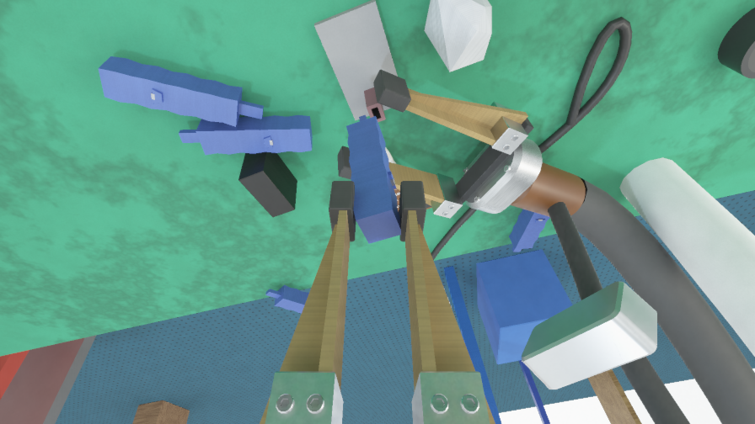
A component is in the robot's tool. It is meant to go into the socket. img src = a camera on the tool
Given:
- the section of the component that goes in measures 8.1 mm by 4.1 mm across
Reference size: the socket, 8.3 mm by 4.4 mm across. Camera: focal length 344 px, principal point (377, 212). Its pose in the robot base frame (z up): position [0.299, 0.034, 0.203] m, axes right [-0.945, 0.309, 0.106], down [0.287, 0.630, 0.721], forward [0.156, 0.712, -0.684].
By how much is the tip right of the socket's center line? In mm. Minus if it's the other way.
-8.2
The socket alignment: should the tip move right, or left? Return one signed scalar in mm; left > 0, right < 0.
-8.2
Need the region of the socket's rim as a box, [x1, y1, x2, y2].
[370, 106, 381, 119]
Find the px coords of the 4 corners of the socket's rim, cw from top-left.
(370, 109), (377, 106), (381, 117), (375, 119)
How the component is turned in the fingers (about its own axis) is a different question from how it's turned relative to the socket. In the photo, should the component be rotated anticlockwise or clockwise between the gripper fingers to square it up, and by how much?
It should be rotated 17° clockwise between the fingers.
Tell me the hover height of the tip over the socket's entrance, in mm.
10.6
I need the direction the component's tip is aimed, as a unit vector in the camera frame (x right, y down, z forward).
[-0.11, -0.72, 0.68]
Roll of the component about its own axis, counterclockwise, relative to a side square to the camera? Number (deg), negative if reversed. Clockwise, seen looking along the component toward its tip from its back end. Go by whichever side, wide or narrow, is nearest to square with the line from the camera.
12
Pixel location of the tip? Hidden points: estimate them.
(364, 120)
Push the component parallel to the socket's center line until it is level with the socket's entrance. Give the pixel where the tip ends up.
(362, 111)
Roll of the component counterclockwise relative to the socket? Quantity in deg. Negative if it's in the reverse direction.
-1
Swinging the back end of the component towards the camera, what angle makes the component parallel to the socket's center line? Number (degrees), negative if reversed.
0
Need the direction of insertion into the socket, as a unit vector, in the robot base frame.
[0.00, 0.00, -1.00]
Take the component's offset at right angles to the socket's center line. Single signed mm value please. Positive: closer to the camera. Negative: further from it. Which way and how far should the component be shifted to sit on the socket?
-2.8
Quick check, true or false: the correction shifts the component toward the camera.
False
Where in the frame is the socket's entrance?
(376, 113)
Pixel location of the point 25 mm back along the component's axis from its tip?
(367, 144)
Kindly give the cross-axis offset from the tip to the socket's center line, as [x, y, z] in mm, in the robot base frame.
[-7.6, 4.2, 0.0]
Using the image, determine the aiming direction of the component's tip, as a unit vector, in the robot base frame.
[0.00, 0.00, -1.00]
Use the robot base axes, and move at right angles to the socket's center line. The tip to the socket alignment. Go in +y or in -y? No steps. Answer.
+y
